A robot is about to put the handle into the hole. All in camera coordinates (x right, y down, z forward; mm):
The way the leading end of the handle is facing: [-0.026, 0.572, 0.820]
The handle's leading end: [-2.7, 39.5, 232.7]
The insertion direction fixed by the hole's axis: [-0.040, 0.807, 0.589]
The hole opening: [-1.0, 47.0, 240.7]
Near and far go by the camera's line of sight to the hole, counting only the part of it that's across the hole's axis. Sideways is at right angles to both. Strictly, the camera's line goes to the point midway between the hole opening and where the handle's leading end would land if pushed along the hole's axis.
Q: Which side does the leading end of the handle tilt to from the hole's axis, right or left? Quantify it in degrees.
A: right, 0.1°
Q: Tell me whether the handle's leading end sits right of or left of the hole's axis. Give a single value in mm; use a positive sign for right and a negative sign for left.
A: -2
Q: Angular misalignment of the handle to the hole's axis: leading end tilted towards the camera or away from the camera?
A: away
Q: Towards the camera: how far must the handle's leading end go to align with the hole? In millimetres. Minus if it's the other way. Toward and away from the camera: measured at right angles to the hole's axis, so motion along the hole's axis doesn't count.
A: -2
